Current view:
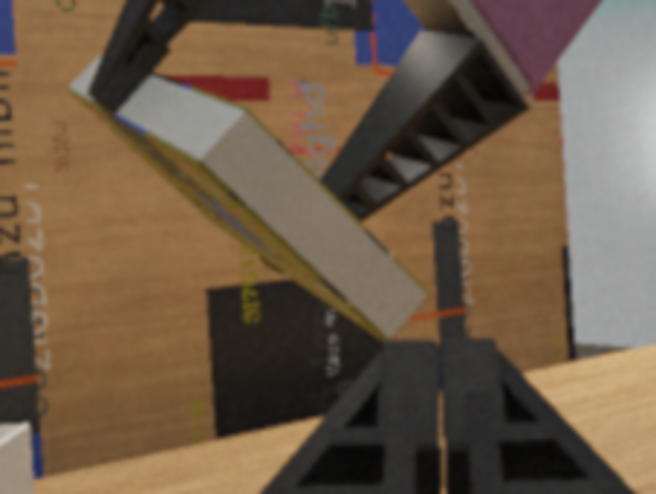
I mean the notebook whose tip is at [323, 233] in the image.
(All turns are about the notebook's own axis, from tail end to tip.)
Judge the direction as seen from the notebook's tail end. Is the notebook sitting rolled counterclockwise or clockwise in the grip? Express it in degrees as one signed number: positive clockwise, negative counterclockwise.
0
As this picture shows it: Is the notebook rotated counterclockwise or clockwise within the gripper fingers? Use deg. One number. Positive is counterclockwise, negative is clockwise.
0
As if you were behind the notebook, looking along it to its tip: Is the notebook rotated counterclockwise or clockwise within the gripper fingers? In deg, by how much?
0 degrees
